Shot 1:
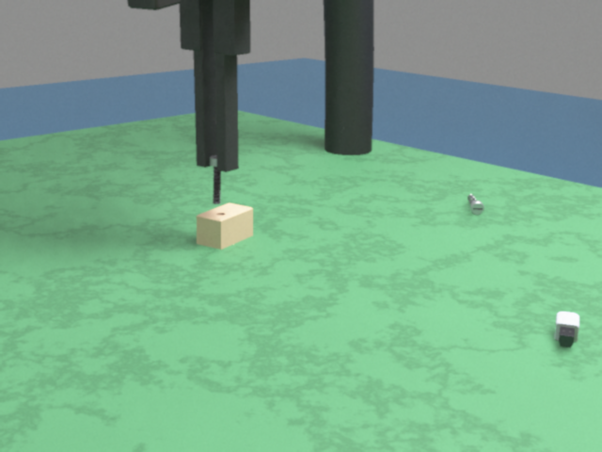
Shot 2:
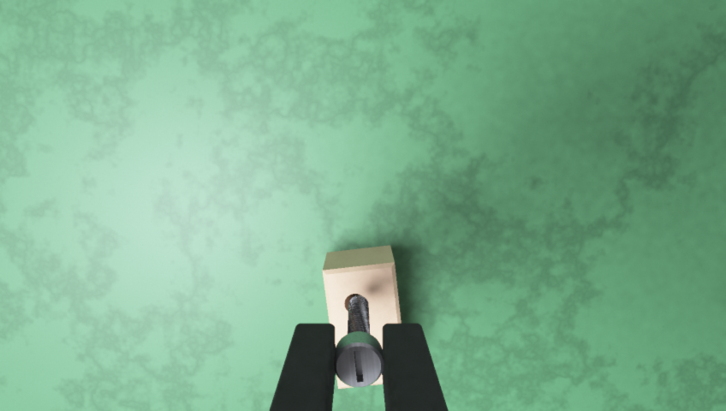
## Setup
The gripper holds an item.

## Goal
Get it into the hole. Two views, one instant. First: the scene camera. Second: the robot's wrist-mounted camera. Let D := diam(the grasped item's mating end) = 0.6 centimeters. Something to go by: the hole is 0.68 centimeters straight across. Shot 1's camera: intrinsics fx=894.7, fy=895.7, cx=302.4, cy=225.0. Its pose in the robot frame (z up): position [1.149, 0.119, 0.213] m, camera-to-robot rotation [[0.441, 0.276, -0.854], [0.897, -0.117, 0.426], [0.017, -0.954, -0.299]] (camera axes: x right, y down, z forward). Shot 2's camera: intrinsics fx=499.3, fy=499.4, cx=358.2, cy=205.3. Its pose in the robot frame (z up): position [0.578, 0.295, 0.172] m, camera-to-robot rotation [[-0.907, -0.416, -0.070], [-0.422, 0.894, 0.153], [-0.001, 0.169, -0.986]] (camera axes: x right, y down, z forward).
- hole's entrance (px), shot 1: [220, 214]
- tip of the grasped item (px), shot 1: [216, 203]
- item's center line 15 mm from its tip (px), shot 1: [217, 183]
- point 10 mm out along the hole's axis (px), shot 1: [220, 201]
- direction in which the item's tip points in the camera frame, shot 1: [-0.04, 0.96, 0.26]
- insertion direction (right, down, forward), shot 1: [-0.02, 0.95, 0.30]
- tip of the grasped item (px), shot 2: [358, 304]
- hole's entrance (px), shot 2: [355, 303]
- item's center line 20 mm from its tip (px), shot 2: [358, 336]
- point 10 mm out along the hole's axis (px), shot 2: [354, 316]
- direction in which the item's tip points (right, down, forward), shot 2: [0.00, -0.21, 0.98]
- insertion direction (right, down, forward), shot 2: [0.00, -0.17, 0.99]
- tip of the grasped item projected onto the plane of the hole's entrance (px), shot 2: [358, 294]
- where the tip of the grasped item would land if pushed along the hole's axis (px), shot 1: [216, 214]
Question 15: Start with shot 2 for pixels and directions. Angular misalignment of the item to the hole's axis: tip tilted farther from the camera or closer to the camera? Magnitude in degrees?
3° closer
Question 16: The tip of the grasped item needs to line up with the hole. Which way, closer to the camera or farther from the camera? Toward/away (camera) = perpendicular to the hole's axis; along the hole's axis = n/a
farther
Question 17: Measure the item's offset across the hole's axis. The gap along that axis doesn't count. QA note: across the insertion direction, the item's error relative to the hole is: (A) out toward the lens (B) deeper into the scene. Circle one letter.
A
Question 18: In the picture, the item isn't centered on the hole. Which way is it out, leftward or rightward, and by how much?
Rightward, 1.1 mm
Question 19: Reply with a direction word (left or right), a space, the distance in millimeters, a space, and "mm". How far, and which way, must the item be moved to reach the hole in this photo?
left 1.1 mm
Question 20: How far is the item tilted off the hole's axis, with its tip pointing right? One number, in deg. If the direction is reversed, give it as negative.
0
